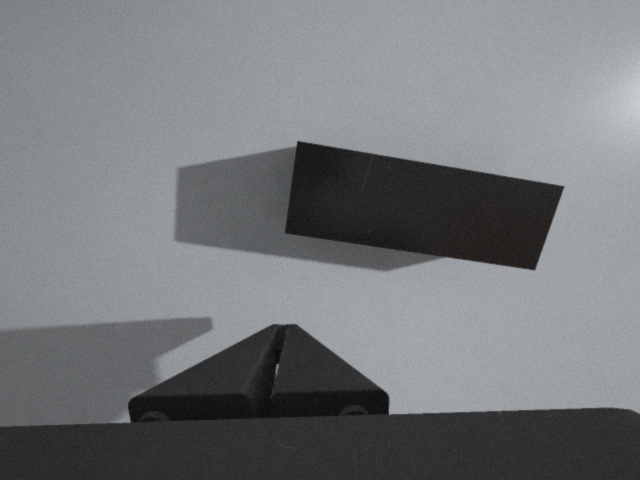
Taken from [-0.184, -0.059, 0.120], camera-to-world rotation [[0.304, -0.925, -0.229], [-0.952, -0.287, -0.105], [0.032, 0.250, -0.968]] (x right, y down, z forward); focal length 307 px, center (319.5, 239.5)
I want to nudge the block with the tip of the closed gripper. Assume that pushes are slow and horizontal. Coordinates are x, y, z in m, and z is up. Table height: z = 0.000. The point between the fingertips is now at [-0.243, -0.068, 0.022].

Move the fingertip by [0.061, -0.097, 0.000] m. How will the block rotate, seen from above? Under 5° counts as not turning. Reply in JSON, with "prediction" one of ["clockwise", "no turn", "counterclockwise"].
{"prediction": "no turn"}
